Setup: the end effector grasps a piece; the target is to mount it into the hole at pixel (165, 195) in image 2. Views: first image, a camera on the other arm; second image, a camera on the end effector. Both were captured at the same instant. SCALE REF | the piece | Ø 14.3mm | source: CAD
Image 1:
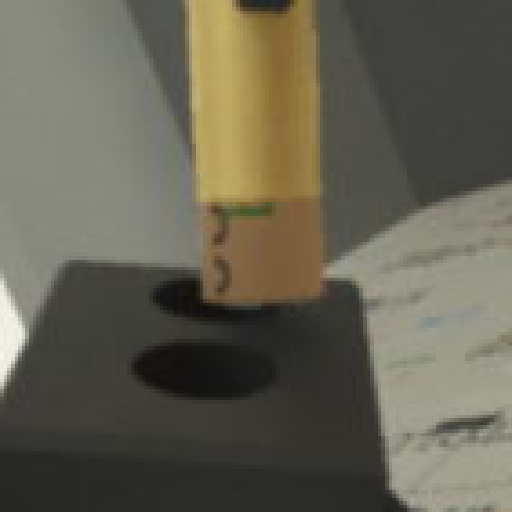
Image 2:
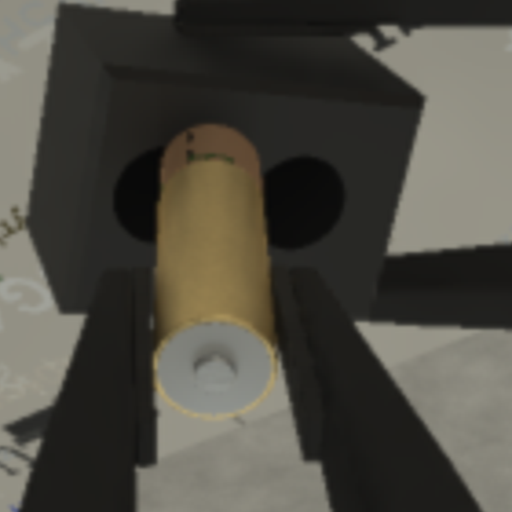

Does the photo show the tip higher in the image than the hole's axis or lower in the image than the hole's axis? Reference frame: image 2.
higher

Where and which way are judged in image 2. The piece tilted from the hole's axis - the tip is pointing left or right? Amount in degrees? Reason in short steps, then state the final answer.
Tip at x=210, y=167
50 mm back along its center line: x=214, y=370
If it were straight, that would be at x=337, y=334
The difference has a component of 118.6 px left
At about 8.52 px/mm, that's 118.6 / 8.52 = 13.9 mm
Its rear end leans asin(13.9 / 50) = 16° that way, so its tip points right
Final answer: right, 16°

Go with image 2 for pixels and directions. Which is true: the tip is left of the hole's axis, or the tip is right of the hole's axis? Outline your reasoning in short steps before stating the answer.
Tip at x=210, y=167, hole at x=165, y=195
Gap along the axis ≈ 2.5 mm
Pushed straight in, it lands at x=205, y=161
Its miss has a component of 42.0 px right
Scale that way ≈ 6.57 px/mm
Offset = 42.0 / 6.57 = 6.4 mm
Final answer: right

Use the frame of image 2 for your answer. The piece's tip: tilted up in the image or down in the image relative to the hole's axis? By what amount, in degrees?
up, 3°
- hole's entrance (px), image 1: x=215, y=298
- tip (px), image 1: x=263, y=298
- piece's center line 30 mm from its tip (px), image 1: x=252, y=37
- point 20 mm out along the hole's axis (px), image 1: x=225, y=138
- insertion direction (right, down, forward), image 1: [-0.06, 0.90, 0.43]
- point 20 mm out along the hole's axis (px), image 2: x=203, y=254
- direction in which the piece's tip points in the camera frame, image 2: [-0.06, -0.47, 0.88]
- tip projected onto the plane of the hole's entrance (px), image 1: x=262, y=317

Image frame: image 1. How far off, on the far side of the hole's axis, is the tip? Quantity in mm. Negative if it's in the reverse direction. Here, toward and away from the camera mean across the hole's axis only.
-5.3

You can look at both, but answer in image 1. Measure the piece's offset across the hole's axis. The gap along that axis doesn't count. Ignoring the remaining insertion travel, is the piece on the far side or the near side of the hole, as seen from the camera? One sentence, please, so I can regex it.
It is on the near side.

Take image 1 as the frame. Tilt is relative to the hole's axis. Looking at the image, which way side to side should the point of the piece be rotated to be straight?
Left
